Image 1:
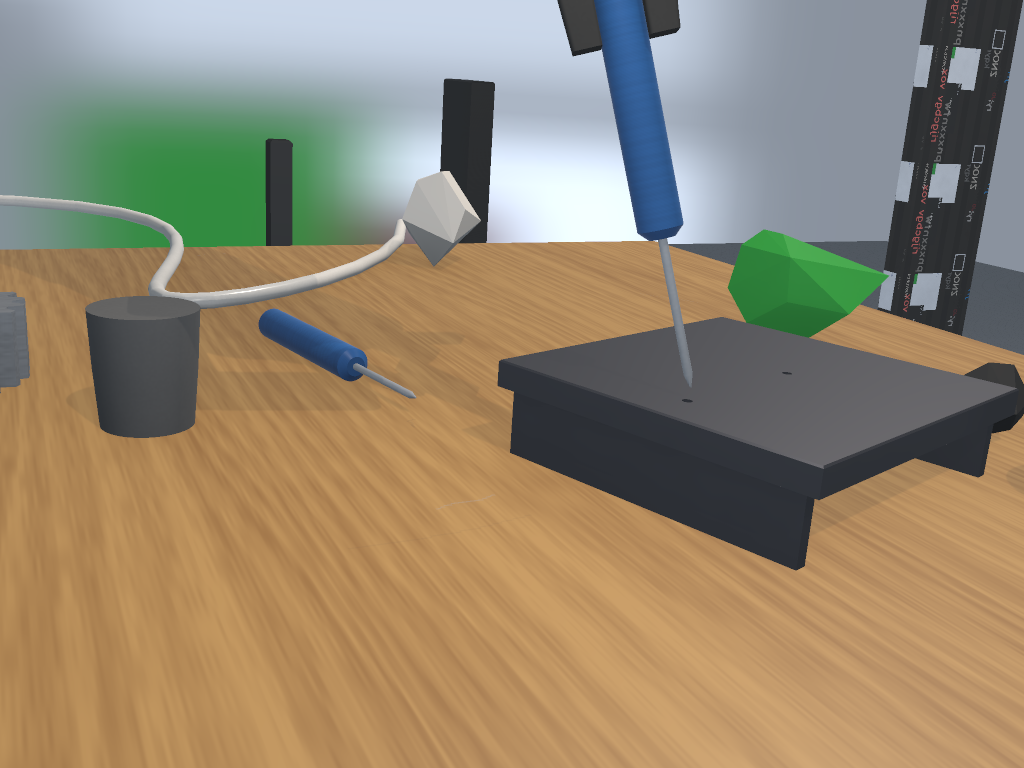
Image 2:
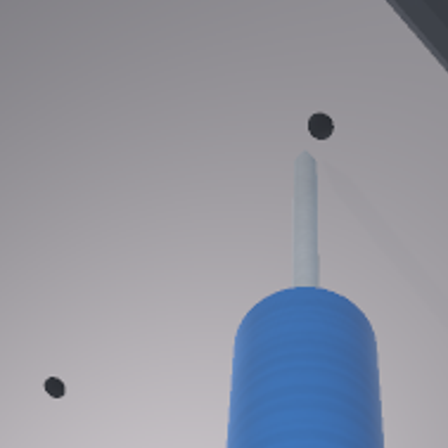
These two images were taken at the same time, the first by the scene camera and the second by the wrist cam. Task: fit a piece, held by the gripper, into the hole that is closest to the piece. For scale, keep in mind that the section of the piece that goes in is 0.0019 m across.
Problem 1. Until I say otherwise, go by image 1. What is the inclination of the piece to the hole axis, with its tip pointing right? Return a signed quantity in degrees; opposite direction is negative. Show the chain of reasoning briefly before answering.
Tip at (690, 387)
50 mm back along its center line: (645, 149)
If it were straight, that would be at (717, 145)
The difference has a component of 71.6 px left
At about 5.05 px/mm, that's 71.6 / 5.05 = 14.2 mm
Its back end leans asin(14.2 / 50) = 16° that way, so its tip points right
Answer: +16
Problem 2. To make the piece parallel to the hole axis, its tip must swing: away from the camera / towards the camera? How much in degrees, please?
away, 3°
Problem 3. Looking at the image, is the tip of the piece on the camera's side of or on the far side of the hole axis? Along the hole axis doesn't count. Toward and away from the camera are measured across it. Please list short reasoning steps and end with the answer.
Image 1: tip at (690, 387), hole at (687, 400)
Image 2: tip at (305, 151), hole at (320, 126)
Let g be the gap along the axis, d the offset away from image 1's camera, and s the offset to the right in image 1
s ≈ 0.4 mm
In image 1 it looks 2.9 mm out along the axis: 0.96 g + 0.28 d = 2.9
In image 2 it looks 2.3 mm out along the axis: 0.37 g + 0.77 d + 0.52 s = 2.3
Solving: g = 2.6 mm, d = 1.5 mm
Answer: far side
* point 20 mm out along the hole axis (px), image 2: (249, 200)
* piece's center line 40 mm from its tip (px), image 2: (305, 399)
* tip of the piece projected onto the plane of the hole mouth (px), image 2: (313, 143)
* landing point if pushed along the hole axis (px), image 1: (689, 398)
